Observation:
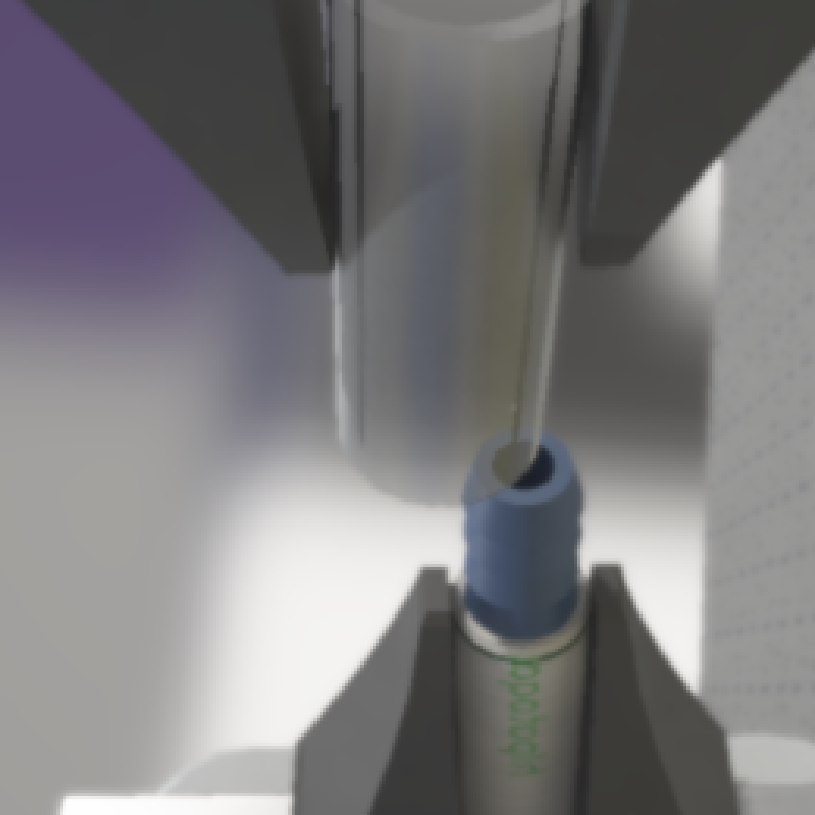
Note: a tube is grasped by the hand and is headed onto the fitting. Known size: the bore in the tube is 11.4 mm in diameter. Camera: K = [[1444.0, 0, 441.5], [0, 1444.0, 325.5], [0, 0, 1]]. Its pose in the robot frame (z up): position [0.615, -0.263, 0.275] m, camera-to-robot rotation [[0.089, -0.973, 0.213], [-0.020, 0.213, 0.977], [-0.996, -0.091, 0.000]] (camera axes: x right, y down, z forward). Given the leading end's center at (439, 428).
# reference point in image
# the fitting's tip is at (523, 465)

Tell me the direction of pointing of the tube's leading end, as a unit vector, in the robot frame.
[-0.54, 0.84, -0.03]
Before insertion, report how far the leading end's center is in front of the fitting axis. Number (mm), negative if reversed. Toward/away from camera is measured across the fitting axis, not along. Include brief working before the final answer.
Leading end at (439, 428), fitting at (523, 465)
Gap along the axis ≈ 19.0 mm
Pushed straight on, it lands at (445, 581)
Its miss has a component of 115.9 px toward the viewer
Scale that way ≈ 9.61 px/mm
Offset = 115.9 / 9.61 = 12.1 mm
Final answer: 12.1
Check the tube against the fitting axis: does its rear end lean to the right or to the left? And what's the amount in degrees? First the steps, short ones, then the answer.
Leading end at (439, 428)
30 mm back along its center line: (456, 84)
If it were straight, that would be at (425, 84)
The difference has a component of 31.0 px to the right
At about 17.56 px/mm, that's 31.0 / 17.56 = 1.8 mm
Its rear end leans asin(1.8 / 30) = 3° that way, so its leading end points to the left
Final answer: right, 3°
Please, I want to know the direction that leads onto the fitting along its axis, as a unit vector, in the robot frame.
[-0.53, 0.84, -0.09]
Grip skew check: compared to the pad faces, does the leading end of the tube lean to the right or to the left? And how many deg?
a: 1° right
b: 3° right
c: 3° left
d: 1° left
c
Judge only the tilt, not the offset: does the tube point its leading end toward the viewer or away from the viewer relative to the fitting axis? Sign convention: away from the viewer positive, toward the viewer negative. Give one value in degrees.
0
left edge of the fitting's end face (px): (474, 465)
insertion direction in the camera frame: [0.03, 0.70, 0.71]
